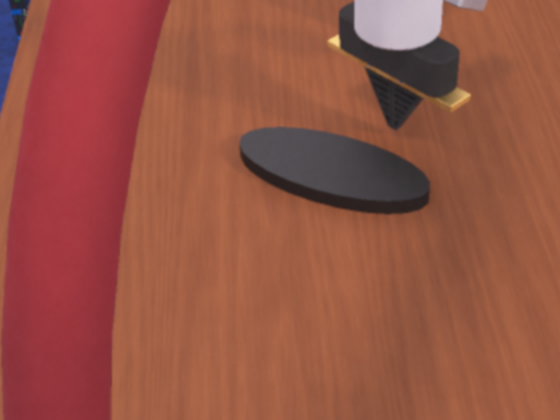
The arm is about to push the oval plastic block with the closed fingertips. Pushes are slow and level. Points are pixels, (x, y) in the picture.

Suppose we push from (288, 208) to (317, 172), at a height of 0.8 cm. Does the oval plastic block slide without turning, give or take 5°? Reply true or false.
false
